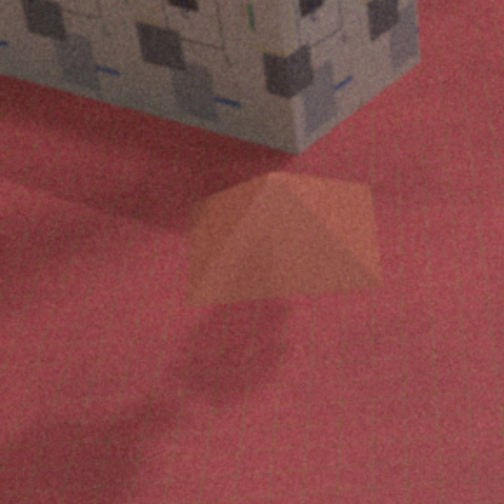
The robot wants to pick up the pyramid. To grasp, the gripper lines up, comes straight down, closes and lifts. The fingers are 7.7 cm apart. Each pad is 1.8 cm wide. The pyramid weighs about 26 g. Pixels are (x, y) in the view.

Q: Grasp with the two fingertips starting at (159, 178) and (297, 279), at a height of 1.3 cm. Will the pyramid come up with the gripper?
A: No
